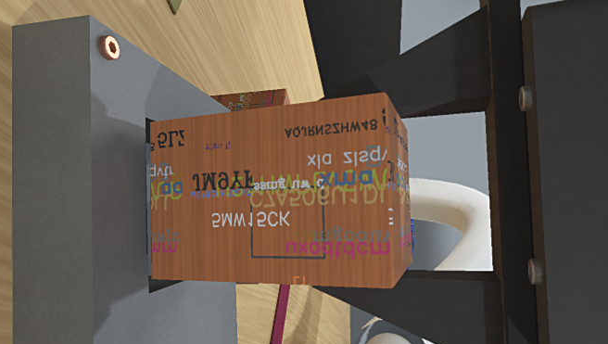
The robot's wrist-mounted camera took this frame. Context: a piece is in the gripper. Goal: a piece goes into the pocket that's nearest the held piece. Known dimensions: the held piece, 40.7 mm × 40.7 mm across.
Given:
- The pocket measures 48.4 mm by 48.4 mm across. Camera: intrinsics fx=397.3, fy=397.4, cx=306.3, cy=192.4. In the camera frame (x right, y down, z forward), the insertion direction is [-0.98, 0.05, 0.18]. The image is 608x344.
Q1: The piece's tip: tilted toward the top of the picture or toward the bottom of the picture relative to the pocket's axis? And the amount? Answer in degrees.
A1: 0 deg
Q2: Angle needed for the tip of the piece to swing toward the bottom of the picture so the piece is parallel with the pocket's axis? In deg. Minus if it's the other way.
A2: 0
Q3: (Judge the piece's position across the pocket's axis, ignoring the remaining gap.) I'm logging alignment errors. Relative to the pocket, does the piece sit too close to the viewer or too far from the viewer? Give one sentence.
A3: It sits too close to the viewer.
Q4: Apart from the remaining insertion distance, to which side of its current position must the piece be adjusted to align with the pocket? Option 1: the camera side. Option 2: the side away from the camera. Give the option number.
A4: 2
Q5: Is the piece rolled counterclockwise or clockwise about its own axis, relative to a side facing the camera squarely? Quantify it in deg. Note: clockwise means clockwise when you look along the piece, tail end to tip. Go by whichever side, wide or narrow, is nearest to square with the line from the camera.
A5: Clockwise, 2 deg
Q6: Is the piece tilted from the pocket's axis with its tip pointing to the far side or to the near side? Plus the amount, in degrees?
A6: Far side, 10 deg
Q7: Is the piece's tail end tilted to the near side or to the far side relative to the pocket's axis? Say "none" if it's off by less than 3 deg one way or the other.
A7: Near side
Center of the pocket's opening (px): [188, 205]
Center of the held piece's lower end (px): [196, 201]
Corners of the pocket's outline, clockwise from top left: [145, 117], [215, 145], [219, 268], [148, 293]
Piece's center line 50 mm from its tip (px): [355, 194]
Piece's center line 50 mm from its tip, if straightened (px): [359, 193]
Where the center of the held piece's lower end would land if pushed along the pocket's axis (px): [174, 202]
